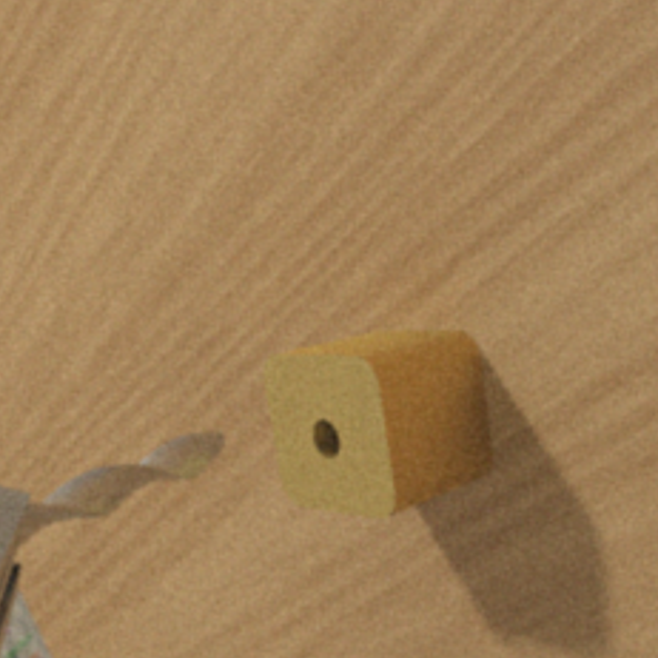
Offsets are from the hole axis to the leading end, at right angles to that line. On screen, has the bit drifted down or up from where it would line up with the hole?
Up

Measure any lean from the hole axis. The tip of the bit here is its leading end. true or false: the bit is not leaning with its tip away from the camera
false

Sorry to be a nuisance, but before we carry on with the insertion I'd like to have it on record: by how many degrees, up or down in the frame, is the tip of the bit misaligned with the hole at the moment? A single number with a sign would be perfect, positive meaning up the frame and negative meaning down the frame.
+4°

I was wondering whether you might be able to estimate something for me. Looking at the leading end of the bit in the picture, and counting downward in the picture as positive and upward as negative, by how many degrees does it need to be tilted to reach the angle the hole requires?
+4°
